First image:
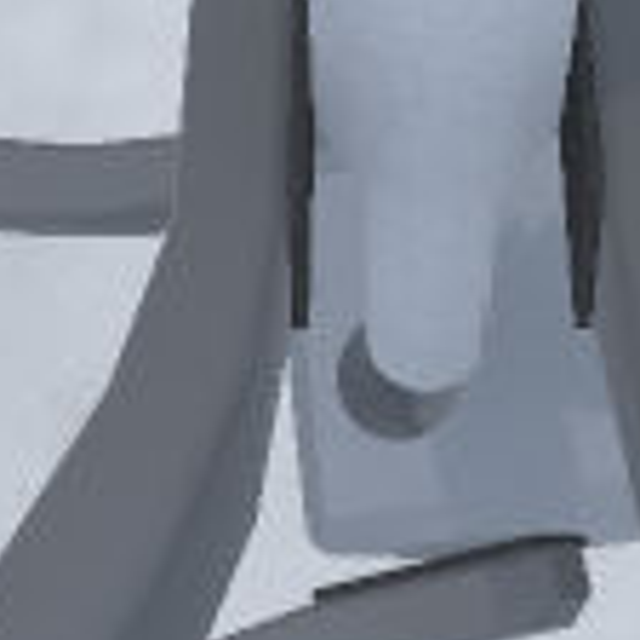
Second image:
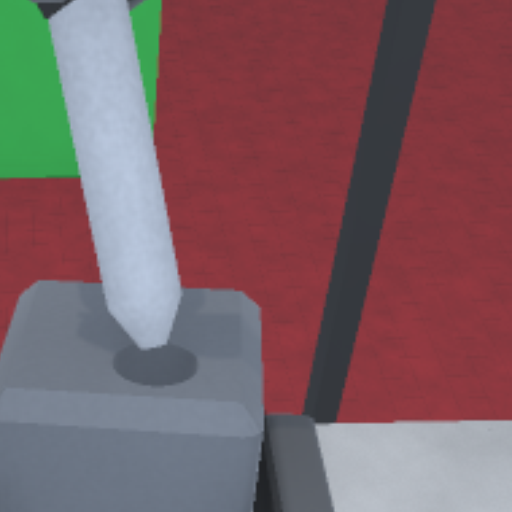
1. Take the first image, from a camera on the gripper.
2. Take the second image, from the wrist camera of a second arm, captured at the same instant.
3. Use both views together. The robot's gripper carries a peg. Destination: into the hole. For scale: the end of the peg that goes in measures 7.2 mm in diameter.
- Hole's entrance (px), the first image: [398, 375]
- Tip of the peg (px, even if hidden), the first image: [424, 363]
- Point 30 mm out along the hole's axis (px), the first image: [201, 324]
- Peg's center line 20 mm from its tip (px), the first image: [431, 219]
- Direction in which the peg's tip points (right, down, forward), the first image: [0.01, 0.44, 0.90]
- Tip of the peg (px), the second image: [153, 345]
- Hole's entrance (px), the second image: [155, 363]
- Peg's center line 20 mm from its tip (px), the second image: [111, 132]
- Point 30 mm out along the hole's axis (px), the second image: [174, 31]
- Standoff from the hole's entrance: 0.7 mm
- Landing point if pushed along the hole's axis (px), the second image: [153, 352]
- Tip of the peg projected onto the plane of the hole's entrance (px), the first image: [428, 364]
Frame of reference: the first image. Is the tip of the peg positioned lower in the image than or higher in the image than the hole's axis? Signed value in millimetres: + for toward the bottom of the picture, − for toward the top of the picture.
-1.1
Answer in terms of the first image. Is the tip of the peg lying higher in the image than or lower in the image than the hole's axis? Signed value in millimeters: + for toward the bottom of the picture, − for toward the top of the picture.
-1.1
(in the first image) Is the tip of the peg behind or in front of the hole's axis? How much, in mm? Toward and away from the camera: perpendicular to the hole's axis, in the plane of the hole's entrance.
1.8 mm in front
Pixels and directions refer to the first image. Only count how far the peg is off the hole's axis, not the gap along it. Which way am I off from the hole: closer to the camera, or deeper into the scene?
Closer to the camera.
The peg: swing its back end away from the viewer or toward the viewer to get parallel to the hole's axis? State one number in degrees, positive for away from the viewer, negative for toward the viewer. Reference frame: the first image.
15
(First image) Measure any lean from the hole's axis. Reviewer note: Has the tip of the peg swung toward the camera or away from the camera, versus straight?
The tip has swung 15° away from the camera.
